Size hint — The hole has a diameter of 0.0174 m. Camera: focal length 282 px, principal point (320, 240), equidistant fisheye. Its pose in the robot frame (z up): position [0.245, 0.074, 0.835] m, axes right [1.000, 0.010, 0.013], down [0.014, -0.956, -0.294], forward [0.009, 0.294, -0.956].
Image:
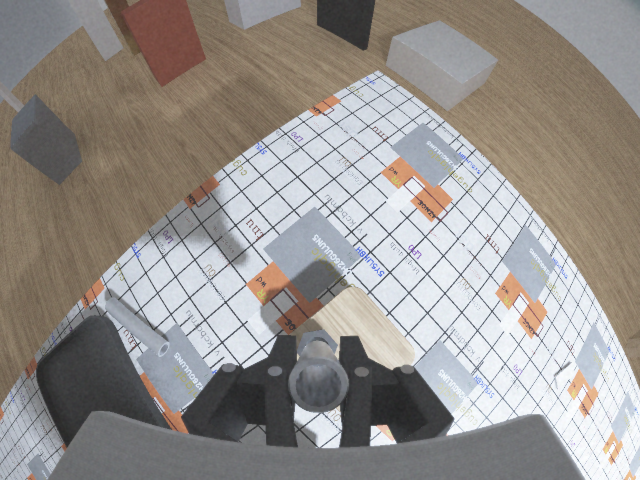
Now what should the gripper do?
It's lined up and straight, so push it straight in.
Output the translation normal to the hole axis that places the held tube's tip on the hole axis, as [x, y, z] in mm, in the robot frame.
[0.0, 0.0, 0.0]
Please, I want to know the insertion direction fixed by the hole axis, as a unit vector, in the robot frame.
[0.00, 0.00, -1.00]
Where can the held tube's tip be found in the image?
(317, 355)
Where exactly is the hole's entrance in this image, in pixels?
(317, 348)
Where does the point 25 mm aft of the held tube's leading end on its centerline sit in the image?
(317, 361)
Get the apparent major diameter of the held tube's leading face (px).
31
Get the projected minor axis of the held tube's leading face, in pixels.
30
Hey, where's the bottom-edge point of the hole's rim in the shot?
(317, 360)
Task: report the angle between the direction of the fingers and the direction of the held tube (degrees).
34.7
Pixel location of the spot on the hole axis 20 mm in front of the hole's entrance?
(317, 351)
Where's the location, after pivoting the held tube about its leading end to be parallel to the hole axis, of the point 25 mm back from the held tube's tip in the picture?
(317, 361)
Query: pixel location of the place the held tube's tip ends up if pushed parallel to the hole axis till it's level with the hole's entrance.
(317, 348)
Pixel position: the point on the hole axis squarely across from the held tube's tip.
(317, 355)
